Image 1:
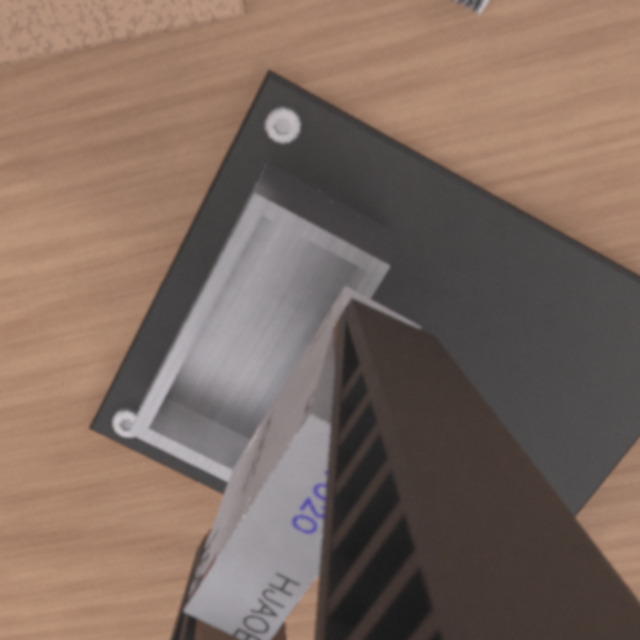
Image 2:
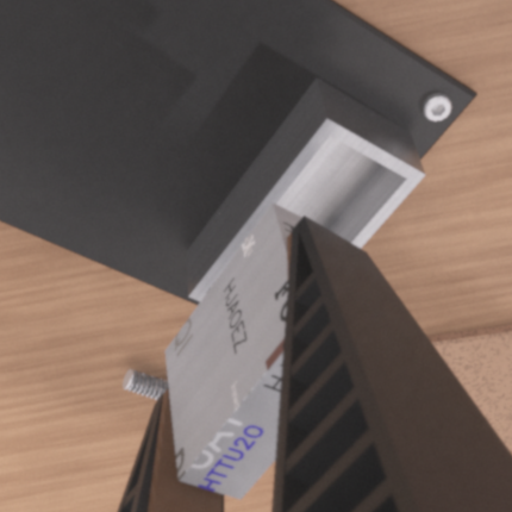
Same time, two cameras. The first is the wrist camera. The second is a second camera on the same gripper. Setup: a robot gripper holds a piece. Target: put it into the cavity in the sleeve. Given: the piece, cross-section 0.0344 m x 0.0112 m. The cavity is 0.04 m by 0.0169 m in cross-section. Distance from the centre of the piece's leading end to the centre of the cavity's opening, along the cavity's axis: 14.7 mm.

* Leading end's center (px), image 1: (322,401)
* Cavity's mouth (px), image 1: (252,353)
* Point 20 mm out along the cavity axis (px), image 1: (232,420)
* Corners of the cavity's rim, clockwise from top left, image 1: (262,215), (367,271), (244,476), (148,428)
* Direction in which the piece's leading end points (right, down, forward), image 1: [0.15, -0.54, 0.82]
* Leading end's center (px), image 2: (244,292)
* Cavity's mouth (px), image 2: (302,238)
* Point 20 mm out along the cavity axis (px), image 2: (316,311)
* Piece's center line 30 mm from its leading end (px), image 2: (271,416)
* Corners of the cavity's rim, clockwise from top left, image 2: (330,135), (407,178), (279,325), (205,293)
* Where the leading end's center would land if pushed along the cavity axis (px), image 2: (238,238)
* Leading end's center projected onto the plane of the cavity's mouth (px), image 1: (330,353)
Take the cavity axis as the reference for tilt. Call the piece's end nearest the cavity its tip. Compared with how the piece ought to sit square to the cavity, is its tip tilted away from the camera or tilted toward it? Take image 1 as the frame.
Toward it
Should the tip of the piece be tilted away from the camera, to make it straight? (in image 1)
Yes
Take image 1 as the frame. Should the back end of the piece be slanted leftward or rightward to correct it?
It should be slanted rightward.
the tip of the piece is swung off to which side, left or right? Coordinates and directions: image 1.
right
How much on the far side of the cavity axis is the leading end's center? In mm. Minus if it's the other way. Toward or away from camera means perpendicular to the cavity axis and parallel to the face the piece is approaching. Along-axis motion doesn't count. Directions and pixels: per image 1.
-3.2
